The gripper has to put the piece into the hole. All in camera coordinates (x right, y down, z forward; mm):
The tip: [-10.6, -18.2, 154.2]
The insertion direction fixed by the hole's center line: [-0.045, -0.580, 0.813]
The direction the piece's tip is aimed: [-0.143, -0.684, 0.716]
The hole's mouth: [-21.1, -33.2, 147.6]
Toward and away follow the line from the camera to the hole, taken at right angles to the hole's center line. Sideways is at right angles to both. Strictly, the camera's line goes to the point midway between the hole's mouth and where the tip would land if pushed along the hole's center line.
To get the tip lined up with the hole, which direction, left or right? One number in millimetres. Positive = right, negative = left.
-12.5

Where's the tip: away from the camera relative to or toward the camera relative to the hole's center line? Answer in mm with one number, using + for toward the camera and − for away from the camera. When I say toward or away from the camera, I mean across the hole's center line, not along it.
-14.4

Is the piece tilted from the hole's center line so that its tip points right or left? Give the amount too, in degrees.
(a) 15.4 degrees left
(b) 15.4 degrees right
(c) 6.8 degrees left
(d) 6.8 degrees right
c

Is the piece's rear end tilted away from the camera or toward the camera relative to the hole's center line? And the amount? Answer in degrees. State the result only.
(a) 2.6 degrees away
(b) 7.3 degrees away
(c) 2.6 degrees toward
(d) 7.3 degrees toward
b
